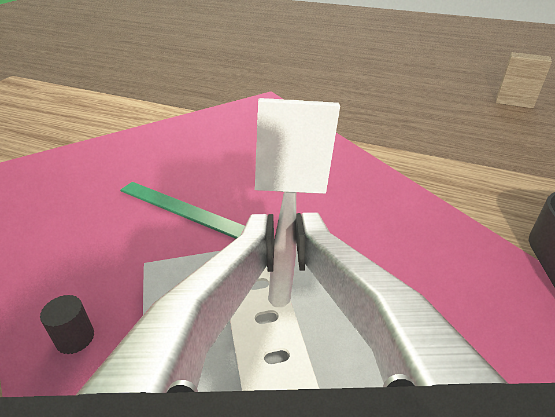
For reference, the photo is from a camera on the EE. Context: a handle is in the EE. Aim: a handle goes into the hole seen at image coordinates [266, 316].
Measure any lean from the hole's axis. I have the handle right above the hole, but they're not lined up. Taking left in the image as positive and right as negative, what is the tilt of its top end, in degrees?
-4°

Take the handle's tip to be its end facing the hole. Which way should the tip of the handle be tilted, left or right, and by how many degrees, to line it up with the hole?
Right, 4 degrees

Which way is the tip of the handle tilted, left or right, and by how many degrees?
Left, 4 degrees

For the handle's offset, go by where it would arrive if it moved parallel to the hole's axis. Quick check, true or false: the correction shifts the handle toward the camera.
False

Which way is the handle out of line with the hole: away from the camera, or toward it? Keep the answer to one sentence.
It is out of line toward the camera.

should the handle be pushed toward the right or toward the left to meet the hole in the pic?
toward the left

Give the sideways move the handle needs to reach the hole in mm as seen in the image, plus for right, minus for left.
-7 mm

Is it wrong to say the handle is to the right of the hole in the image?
No

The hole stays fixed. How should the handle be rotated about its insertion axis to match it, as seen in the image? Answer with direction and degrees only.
counterclockwise 13 degrees

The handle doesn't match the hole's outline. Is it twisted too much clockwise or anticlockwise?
clockwise
